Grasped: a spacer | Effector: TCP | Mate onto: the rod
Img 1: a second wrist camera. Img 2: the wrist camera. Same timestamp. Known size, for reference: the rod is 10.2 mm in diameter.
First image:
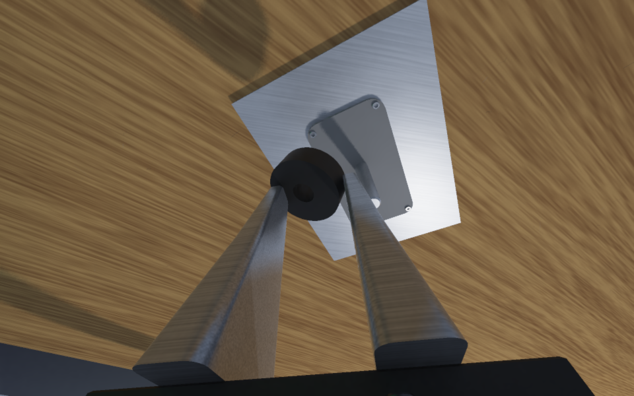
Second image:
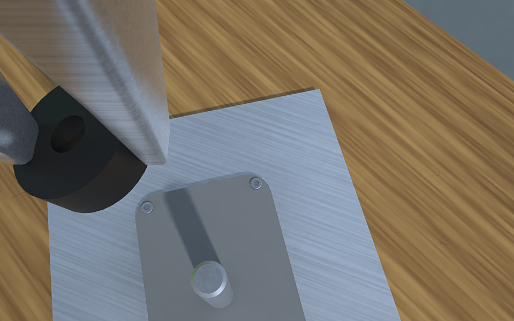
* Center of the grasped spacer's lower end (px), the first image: x=313, y=178
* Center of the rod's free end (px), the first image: x=373, y=204
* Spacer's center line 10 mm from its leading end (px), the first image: x=305, y=189
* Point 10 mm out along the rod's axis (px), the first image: x=376, y=214
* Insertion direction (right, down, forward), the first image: [0.00, -0.58, 0.81]
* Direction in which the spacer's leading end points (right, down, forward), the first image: [0.34, -0.59, 0.73]
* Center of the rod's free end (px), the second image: x=208, y=278
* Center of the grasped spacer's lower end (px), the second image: x=100, y=153
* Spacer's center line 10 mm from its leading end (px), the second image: x=75, y=138
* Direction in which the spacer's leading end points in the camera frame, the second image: [0.33, 0.38, 0.86]
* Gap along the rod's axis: 12 mm
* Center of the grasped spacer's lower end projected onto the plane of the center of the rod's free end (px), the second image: x=113, y=169
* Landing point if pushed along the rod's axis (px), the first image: x=313, y=167

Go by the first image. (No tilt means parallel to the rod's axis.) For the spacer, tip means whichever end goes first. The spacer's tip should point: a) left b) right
a

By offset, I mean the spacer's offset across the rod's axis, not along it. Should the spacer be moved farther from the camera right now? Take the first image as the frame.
Yes

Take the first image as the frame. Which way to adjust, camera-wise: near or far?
Far.

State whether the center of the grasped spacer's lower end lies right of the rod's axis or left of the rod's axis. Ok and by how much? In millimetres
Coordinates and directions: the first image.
30 mm left

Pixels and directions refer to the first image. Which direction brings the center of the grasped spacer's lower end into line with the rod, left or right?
Right
